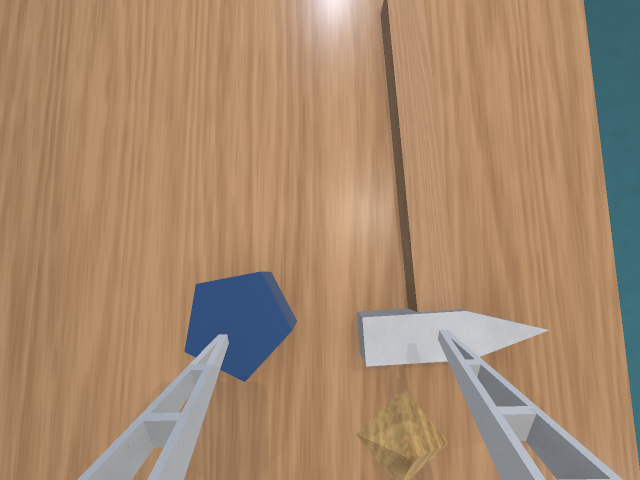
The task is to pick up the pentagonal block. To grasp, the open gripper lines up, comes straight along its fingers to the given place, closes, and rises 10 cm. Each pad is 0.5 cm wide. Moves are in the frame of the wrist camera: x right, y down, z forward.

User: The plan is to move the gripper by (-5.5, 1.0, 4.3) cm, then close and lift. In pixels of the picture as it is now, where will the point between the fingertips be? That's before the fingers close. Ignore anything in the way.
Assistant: (244, 330)

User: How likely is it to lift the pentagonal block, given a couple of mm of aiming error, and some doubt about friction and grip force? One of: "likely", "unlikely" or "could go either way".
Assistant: likely

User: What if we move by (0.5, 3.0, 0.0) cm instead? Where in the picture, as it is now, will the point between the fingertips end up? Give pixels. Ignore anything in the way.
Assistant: (343, 396)

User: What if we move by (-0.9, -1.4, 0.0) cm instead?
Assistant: (315, 309)

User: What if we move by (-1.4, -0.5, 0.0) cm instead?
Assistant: (304, 326)

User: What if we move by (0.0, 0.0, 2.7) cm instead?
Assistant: (331, 321)
